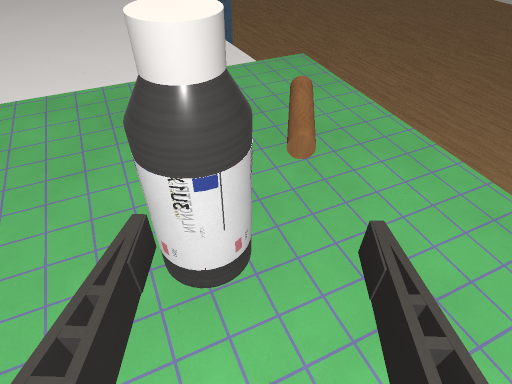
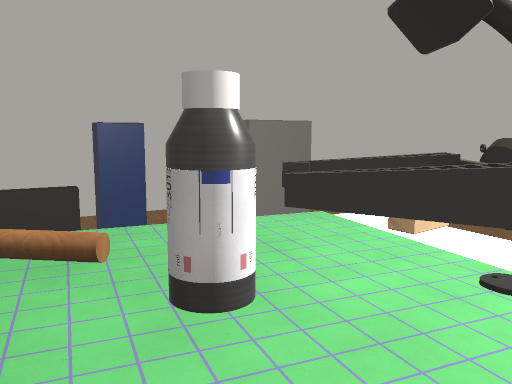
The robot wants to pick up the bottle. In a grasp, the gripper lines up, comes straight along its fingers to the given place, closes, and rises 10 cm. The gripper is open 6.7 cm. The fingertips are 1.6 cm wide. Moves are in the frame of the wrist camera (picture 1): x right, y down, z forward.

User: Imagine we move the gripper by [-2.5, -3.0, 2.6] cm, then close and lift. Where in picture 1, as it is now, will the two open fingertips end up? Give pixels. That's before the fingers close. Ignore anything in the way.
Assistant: [109, 148] and [278, 152]

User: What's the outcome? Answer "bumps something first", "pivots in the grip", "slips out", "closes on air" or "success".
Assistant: success
